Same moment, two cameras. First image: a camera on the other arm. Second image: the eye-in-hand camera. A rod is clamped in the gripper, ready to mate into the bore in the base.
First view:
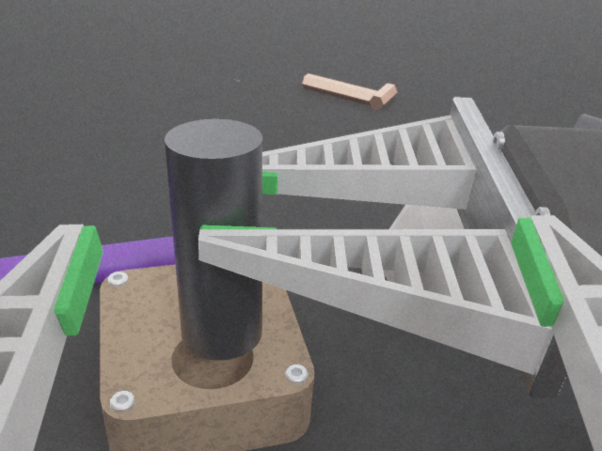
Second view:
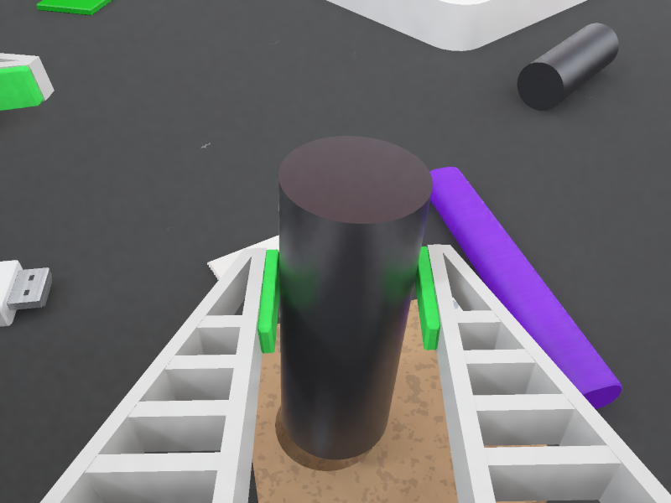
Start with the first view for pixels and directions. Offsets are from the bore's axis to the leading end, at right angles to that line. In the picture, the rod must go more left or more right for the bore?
More left
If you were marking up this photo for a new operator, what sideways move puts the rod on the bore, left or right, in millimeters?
Left, 2.7 mm
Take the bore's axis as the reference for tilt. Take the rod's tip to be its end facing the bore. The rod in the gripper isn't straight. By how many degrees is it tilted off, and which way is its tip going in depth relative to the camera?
3°, tip toward the camera
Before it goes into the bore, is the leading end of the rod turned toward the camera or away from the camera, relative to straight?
toward
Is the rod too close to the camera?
No.
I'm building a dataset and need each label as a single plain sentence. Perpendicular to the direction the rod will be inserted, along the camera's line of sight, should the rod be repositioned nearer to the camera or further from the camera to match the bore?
It should be repositioned nearer to the camera.
